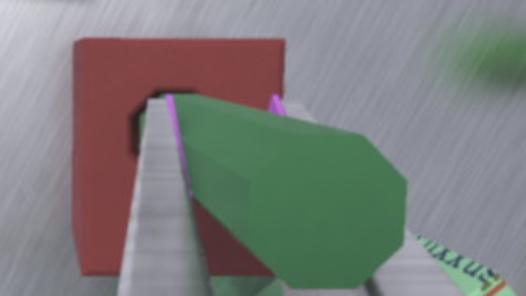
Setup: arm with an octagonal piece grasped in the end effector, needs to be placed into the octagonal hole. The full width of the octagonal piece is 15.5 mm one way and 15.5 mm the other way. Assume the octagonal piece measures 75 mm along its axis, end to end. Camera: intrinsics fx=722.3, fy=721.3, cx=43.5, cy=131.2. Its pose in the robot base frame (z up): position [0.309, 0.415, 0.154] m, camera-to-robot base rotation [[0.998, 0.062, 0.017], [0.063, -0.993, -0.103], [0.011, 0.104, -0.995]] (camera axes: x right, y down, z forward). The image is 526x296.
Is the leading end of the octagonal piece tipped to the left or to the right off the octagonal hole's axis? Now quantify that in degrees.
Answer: 0.1 degrees right

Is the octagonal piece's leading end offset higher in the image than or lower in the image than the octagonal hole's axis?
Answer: higher

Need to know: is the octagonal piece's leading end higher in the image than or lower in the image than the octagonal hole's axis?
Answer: higher

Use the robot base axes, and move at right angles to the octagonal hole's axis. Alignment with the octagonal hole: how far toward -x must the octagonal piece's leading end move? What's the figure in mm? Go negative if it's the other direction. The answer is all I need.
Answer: 0

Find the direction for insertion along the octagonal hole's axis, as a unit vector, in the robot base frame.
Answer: [0.00, 0.00, -1.00]

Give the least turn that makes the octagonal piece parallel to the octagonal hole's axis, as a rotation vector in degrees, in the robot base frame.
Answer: [0, 0, 0]

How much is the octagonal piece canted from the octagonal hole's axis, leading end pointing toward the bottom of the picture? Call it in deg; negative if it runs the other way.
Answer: 0.0

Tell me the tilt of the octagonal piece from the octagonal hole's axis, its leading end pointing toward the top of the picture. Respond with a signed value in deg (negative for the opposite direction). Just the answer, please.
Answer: 0.0
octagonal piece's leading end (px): (178, 132)
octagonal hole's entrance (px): (174, 134)
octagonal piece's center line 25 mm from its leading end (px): (207, 148)
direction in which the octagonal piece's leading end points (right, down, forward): [-0.01, -0.10, 0.99]
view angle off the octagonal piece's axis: 12.6 degrees
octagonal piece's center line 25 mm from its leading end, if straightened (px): (207, 148)
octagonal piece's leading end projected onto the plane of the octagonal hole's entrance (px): (174, 130)
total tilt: 0.1 degrees
